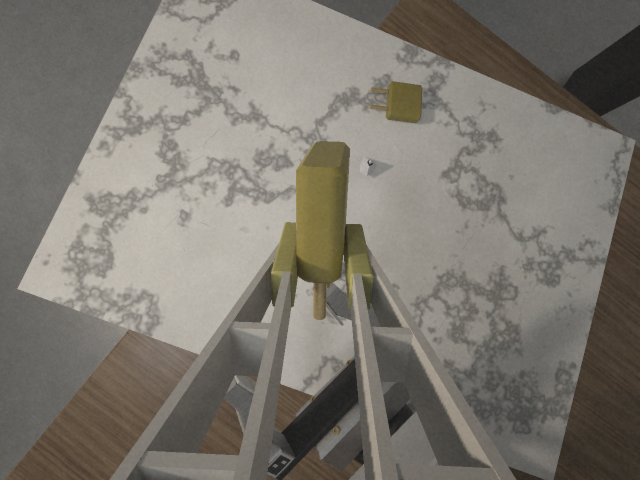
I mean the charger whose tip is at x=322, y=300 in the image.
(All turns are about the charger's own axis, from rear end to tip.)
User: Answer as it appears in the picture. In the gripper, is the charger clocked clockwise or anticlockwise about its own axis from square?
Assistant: Clockwise
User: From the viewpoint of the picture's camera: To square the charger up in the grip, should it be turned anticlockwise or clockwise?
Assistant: Anticlockwise
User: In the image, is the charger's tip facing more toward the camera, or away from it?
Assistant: Away
